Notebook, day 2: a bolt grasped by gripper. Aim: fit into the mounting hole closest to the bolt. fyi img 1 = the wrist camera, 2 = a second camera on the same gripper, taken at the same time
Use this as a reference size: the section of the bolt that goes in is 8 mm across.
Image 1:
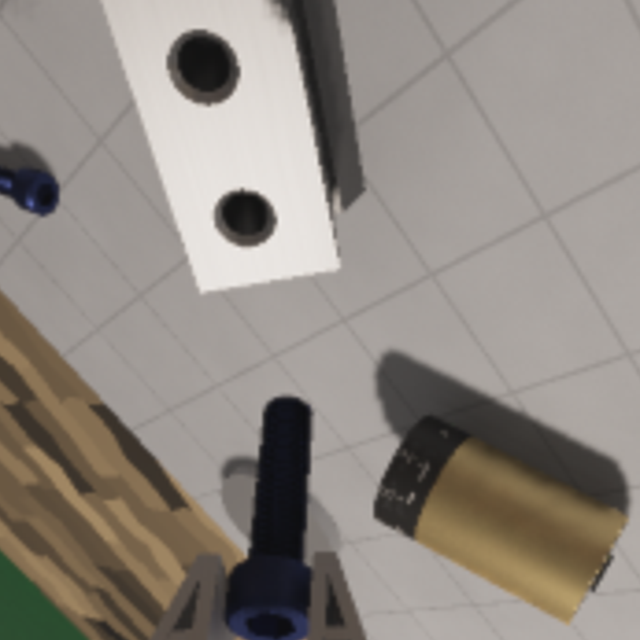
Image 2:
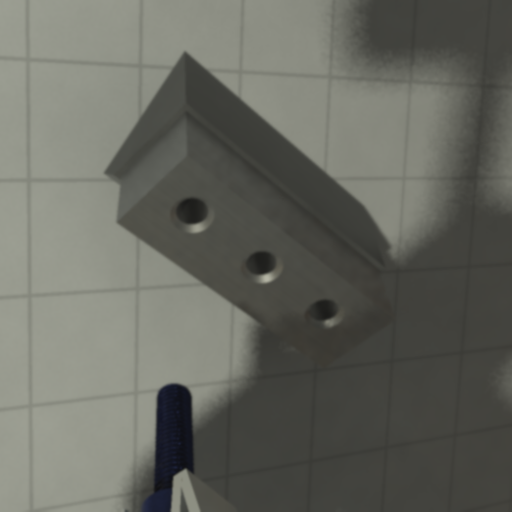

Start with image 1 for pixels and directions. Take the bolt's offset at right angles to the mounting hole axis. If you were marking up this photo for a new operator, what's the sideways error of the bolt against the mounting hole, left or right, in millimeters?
Right, 7.2 mm

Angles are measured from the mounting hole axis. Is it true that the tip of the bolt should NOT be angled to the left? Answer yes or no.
no

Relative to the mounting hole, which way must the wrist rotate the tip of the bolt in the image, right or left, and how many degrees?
Left, 5 degrees

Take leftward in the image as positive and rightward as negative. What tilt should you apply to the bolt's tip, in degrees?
5°

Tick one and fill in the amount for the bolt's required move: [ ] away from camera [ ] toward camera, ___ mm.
Away from camera, 1.9 mm

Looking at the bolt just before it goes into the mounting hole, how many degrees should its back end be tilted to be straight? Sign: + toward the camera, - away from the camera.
+6°

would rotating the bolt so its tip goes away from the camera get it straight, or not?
yes
